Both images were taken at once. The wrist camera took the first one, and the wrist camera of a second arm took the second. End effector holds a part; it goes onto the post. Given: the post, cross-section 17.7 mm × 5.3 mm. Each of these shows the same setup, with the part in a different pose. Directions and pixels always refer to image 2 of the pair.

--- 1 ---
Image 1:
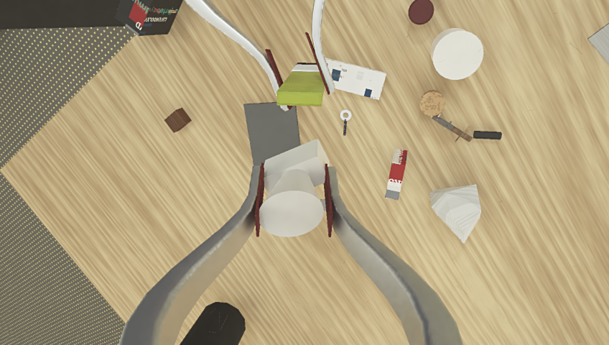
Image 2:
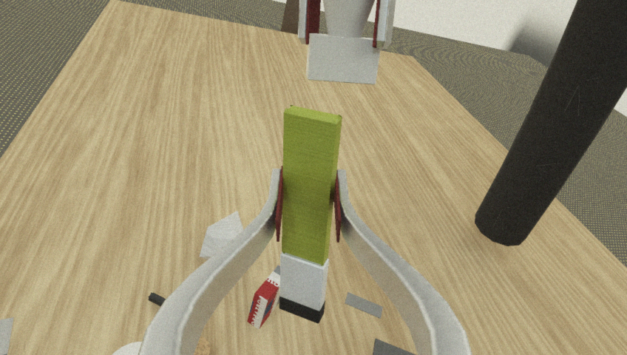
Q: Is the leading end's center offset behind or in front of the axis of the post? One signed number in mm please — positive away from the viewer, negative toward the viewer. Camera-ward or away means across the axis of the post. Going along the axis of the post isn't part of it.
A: +23
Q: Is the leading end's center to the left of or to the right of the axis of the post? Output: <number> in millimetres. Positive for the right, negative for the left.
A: +8
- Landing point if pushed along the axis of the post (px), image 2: [338, 89]

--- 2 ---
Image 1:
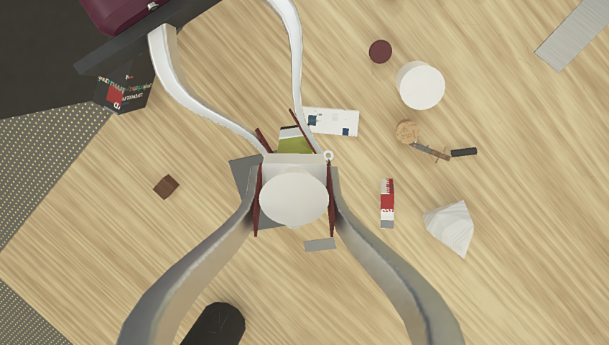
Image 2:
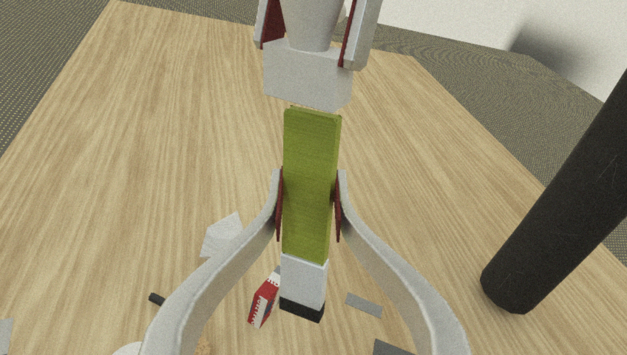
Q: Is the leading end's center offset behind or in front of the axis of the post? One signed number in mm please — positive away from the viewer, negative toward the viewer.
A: -4
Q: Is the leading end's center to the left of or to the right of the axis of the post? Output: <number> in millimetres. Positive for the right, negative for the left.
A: -2
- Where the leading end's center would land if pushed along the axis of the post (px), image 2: [305, 116]

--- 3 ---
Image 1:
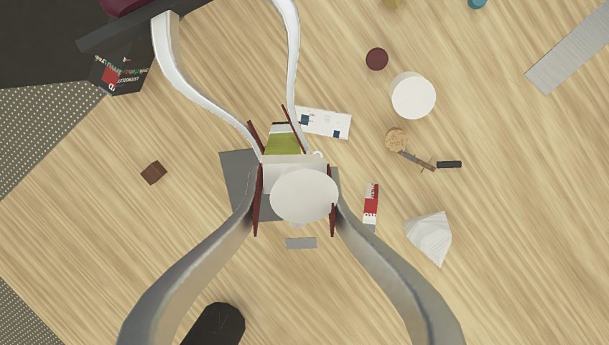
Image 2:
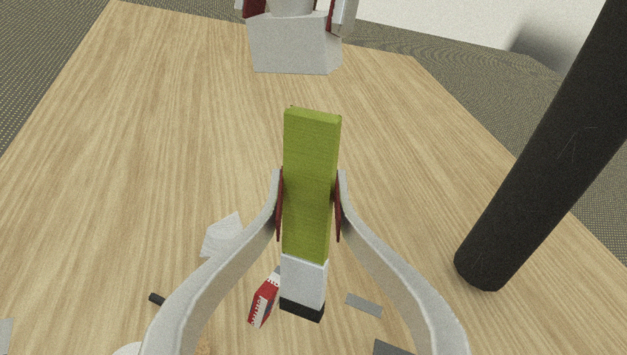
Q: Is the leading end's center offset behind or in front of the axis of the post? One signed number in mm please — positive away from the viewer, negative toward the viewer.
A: -1
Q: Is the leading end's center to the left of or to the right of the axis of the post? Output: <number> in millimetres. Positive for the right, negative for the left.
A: -5
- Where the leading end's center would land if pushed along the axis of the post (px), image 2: [296, 112]
